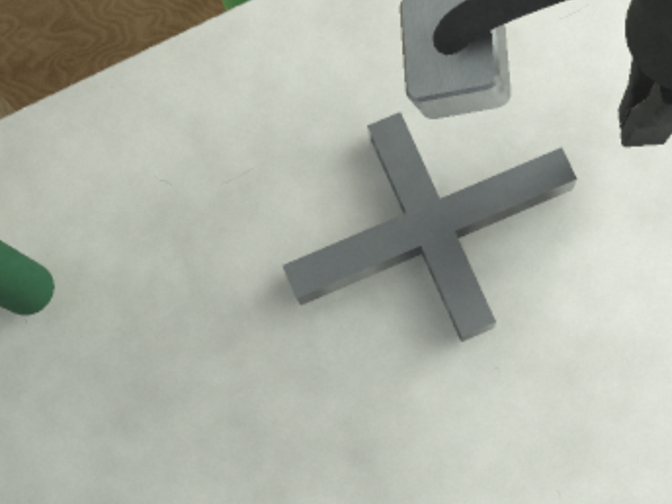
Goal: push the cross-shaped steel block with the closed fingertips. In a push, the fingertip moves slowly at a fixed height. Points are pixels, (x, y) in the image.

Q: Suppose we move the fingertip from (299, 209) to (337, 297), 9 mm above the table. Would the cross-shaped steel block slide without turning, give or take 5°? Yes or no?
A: No
